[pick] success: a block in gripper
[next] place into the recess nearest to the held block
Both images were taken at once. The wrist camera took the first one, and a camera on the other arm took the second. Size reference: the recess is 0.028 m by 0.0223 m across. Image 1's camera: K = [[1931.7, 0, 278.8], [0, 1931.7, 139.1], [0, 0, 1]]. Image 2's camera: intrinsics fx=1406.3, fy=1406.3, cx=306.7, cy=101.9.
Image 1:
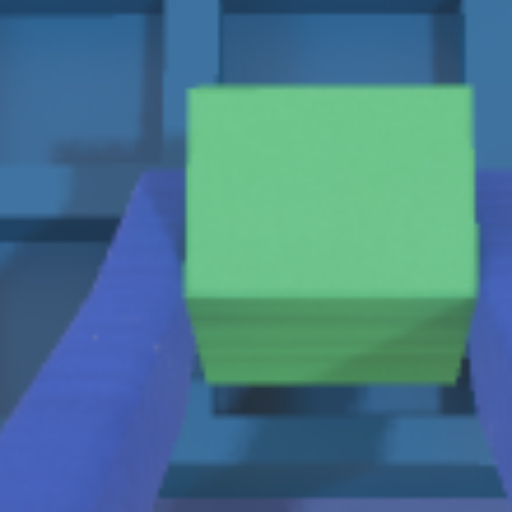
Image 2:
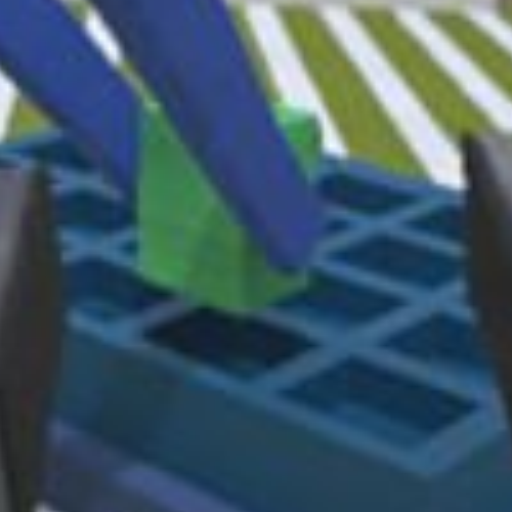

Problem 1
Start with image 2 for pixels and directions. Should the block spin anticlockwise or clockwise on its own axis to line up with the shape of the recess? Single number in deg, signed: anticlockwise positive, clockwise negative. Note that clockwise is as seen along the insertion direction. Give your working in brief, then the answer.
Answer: Across its bottom, its midline runs from [175, 264] to [274, 301]
Matched to the recess, that would run from [175, 264] to [274, 301]
So it's rolled about 0°
Answer: 0
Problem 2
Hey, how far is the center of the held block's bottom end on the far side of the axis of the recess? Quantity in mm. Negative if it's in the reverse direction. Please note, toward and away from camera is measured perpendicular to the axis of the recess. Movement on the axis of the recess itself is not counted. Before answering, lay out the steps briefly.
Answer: Image 2: bottom at [223, 282], recess at [228, 339]
Image 1: bottom at [330, 292], recess at [342, 313]
Let g be the gap along the axis, d the offset away from image 2's camera, and s the offset to the right in image 2
s ≈ -1.4 mm
In image 2 it looks 10.1 mm out along the axis: 0.91 g + 0.42 d = 10.1
In image 1 it looks -1.3 mm across the axis (right is positive): -0.67 d + 0.74 s = -1.3
Solving: g = 10.9 mm, d = 0.4 mm
Answer: +0.4
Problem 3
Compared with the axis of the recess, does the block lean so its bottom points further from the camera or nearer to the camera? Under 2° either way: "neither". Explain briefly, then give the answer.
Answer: If it were straight, the block would be seen about 68° from end-on
It's seen about 68° from end-on
Its upper end leans 68 - 68 = 0°
Answer: neither
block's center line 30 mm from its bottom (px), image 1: [330, 198]
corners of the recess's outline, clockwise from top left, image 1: [214, 215], [470, 215], [476, 416], [211, 415]
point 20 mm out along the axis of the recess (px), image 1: [344, 260]
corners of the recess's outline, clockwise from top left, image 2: [131, 334], [212, 300], [325, 344], [246, 382]
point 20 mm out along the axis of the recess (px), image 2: [233, 236]
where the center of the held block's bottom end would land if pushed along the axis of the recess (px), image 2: [221, 338]
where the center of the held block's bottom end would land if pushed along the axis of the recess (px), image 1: [331, 320]
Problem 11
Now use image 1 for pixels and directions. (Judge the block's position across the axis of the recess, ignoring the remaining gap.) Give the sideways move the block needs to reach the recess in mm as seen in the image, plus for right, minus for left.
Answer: +1.3 mm
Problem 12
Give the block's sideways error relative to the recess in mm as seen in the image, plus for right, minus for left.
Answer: -1.3 mm
